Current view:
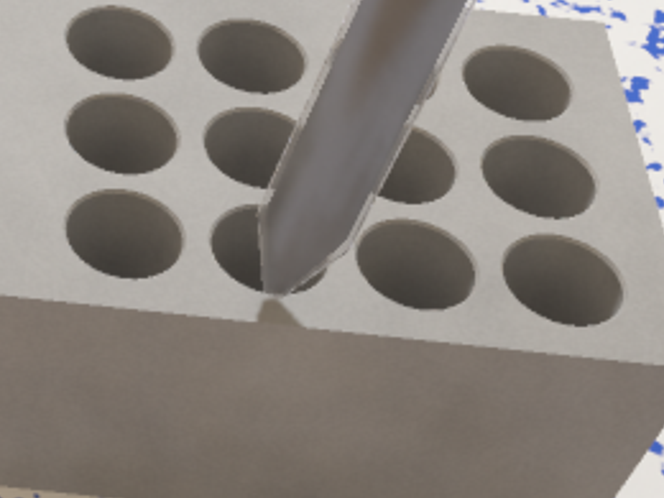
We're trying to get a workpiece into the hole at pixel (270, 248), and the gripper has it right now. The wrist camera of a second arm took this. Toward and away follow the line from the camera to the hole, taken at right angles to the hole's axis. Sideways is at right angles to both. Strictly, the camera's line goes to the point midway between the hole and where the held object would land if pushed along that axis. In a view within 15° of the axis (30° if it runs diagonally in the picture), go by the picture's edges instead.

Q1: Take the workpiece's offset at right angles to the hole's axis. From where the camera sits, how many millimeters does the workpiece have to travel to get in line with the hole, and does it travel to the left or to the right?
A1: 3 mm, to the left
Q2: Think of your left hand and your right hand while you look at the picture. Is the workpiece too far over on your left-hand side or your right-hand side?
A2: It's too far over on the right-hand side.
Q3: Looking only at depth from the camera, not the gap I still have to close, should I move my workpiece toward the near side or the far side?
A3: Toward the far side.
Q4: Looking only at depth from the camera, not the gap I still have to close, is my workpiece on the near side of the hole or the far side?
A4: It's on the near side.
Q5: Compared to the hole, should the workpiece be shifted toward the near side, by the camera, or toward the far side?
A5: Toward the far side, 10 mm.
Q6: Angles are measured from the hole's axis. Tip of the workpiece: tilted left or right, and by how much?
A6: Left by 3.6°
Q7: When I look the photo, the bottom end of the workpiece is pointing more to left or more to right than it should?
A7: left
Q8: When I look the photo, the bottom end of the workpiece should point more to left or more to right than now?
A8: right
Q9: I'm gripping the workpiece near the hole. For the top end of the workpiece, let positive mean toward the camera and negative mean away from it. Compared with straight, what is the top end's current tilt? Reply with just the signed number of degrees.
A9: -7.6
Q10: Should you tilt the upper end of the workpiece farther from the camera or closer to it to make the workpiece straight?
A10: closer
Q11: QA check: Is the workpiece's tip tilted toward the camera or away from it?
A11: The tip is tilted 7.6° toward the camera.
